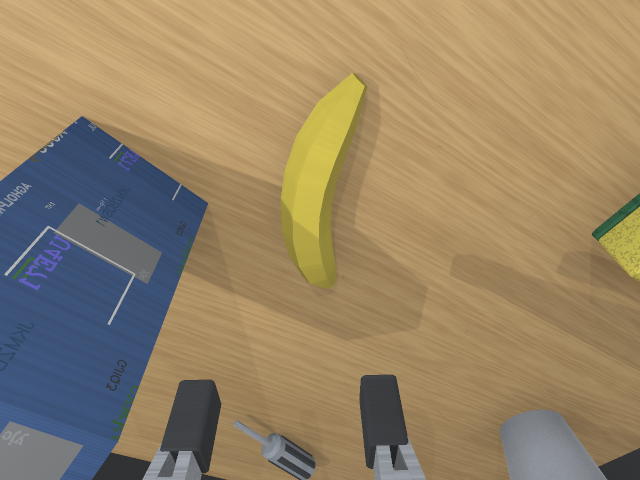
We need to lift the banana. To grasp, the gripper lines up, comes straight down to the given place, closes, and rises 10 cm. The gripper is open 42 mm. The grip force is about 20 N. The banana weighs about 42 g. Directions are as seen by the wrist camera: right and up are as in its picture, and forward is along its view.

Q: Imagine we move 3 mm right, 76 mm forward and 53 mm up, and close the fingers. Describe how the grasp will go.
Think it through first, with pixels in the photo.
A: Open fingertips: [263, 224] and [350, 221]
Their height above the table: 27 mm
Way in: clear.
Between the pads: nothing. They close 4 mm short of it.
Answer: The fingers miss it, and close on air.
